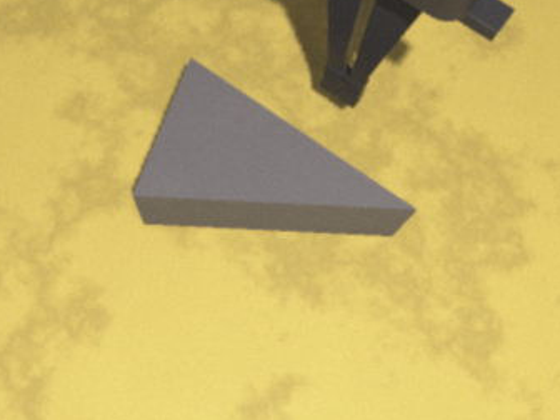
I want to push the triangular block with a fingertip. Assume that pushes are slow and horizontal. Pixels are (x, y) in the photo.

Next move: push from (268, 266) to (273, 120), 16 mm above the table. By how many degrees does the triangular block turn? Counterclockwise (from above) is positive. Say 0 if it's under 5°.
48
